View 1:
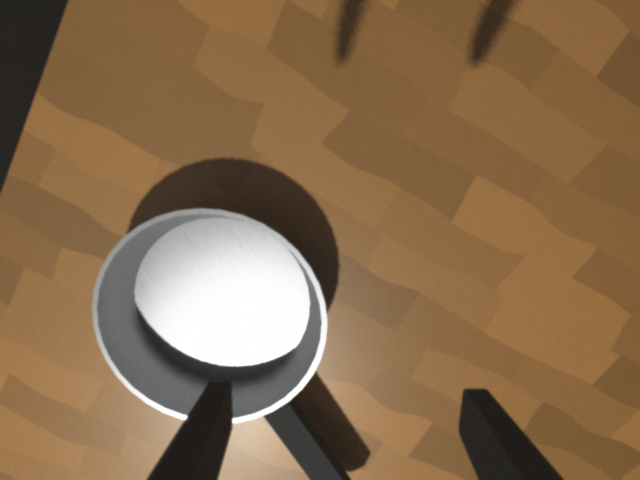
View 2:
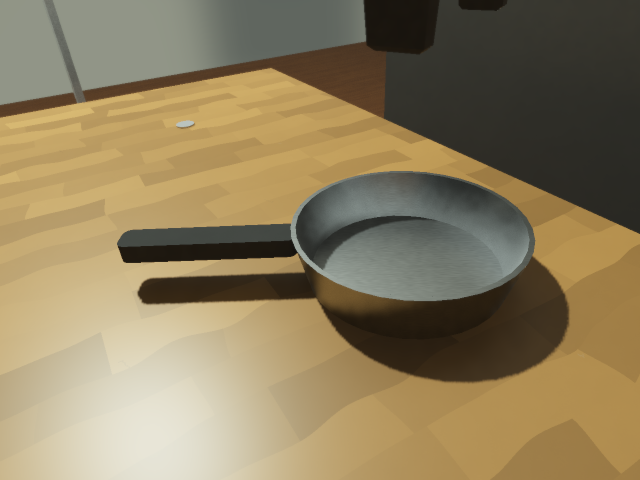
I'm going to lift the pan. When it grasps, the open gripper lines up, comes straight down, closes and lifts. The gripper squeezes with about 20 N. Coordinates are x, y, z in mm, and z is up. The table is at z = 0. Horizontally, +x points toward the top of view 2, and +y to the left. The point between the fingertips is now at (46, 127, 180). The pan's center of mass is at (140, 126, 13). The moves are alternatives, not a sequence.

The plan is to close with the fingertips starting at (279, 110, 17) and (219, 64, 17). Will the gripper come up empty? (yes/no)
yes

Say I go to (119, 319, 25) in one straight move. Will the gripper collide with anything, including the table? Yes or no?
Yes

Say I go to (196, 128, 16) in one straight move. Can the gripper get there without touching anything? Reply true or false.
false
